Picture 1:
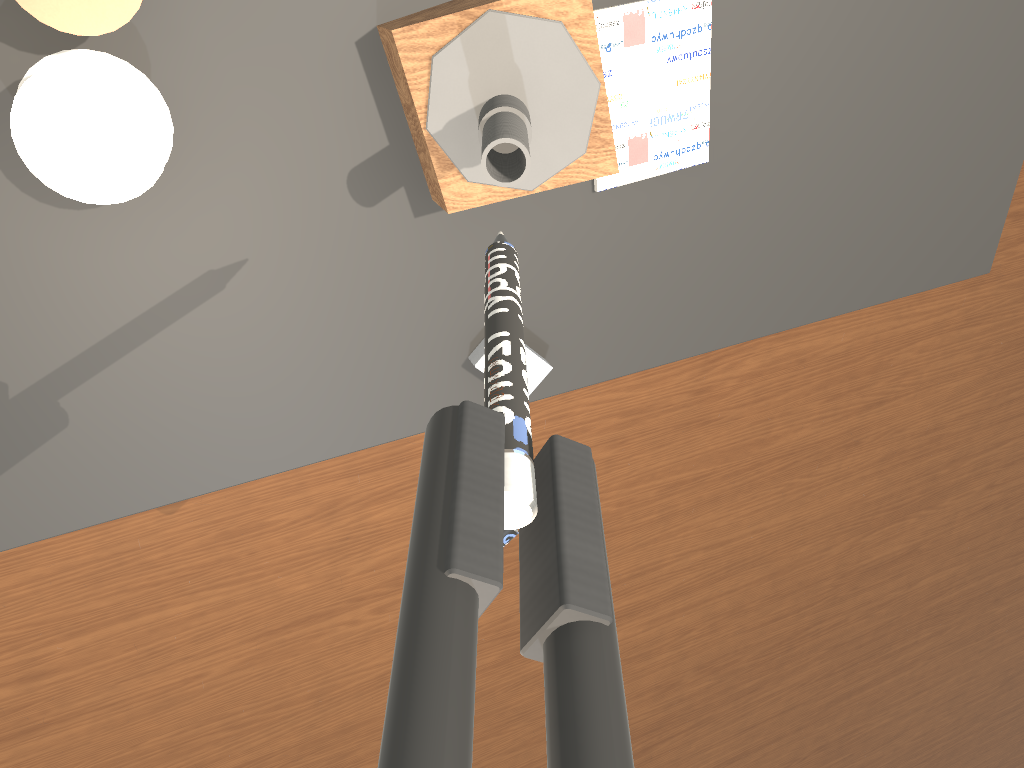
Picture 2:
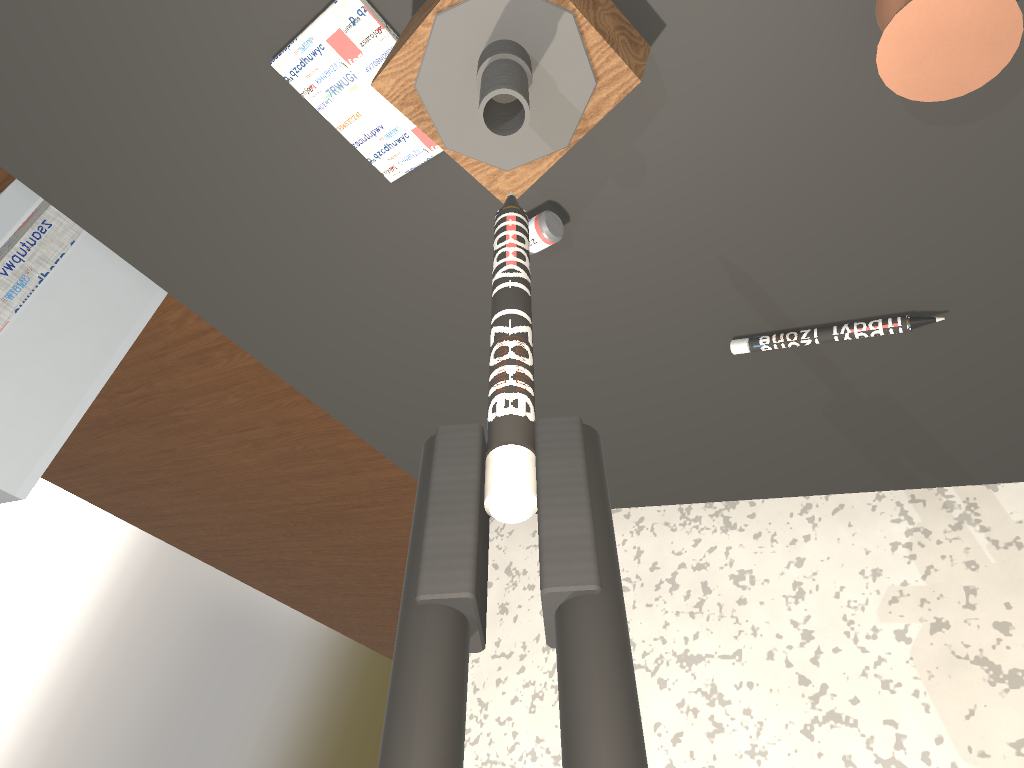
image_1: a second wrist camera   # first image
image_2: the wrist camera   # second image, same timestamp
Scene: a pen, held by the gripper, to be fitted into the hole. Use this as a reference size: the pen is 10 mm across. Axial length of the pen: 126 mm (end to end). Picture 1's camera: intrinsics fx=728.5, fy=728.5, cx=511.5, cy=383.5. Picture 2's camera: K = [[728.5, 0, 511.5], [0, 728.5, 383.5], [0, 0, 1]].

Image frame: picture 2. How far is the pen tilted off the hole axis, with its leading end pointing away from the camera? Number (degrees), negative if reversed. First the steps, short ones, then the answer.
Leading end at [511, 192]
50 mm back along its center line: [511, 280]
If it were straight, that would be at [512, 278]
The difference has a component of 1.8 px farther from the camera
At about 3.3 px/mm, that's 1.8 / 3.3 = 0.5 mm
Its tail end leans asin(0.5 / 50) = 1° that way, so its leading end points closer to the camera
Final answer: -1

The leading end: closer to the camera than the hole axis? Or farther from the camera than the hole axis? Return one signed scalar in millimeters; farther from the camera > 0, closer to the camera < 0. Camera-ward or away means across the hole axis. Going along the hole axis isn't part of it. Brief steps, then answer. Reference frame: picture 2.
Picture 2: leading end at [511, 192], hole at [504, 115]
Picture 1: leading end at [500, 232], hole at [505, 163]
Let g be the gap along the axis, d the offset away from picture 2's camera, and s the offset to the right in picture 2
s ≈ 2.5 mm
In picture 2 it looks 22.7 mm out along the axis: 0.34 g + 0.94 d - 0.01 s = 22.7
In picture 1 it looks 21.5 mm out along the axis: 0.32 g - 0.79 d - 0.53 s = 21.5
Solving: g = 69.2 mm, d = -0.9 mm
Final answer: -0.9
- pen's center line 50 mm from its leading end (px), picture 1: [503, 309]
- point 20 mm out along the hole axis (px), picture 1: [506, 180]
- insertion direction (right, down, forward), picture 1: [-0.02, -0.58, 0.81]
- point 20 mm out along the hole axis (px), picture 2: [503, 135]
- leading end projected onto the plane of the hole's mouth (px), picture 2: [510, 113]
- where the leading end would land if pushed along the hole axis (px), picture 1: [499, 161]
